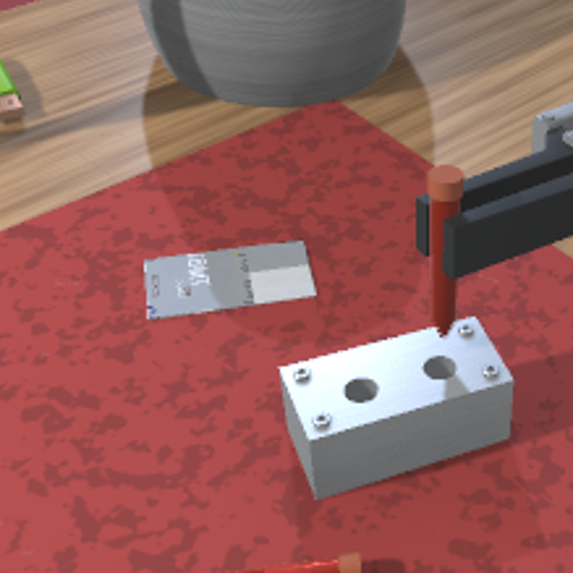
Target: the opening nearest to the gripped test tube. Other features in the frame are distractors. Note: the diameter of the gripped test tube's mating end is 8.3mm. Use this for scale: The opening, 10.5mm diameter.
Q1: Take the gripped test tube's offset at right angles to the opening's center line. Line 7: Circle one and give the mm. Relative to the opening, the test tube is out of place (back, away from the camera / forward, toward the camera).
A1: Back, away from the camera, 7.7 mm

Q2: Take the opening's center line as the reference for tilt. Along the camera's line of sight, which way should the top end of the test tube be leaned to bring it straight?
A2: Toward the camera
